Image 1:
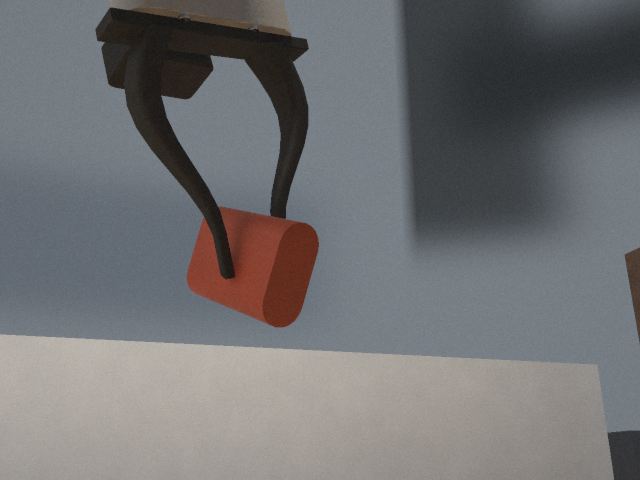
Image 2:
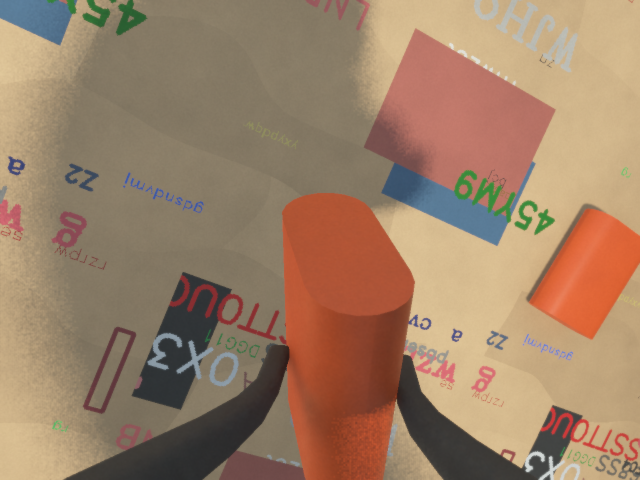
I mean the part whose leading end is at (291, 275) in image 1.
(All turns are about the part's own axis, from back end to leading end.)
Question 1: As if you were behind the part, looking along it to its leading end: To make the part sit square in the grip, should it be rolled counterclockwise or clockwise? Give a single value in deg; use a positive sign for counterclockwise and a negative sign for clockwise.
-18
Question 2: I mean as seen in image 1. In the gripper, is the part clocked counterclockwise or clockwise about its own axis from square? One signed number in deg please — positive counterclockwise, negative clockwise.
-18
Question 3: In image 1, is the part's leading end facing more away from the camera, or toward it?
toward
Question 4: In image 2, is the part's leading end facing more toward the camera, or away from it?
away
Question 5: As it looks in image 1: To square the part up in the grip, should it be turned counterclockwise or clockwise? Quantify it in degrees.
counterclockwise, 18°
